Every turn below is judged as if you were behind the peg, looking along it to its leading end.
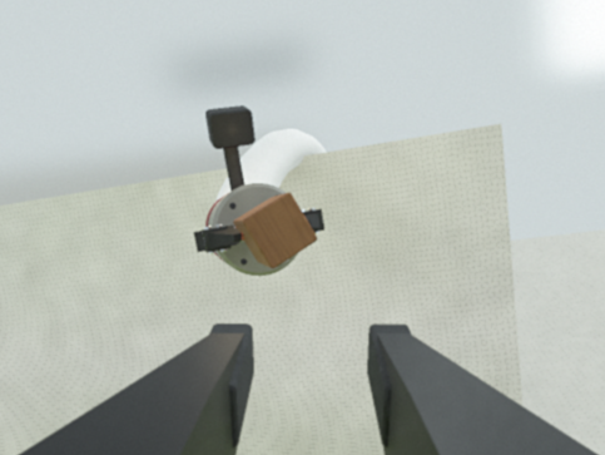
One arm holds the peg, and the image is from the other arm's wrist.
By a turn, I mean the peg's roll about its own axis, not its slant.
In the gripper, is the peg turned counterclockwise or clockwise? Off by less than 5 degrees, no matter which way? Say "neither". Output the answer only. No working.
Clockwise
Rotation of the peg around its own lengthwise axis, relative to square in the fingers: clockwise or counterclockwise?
Clockwise
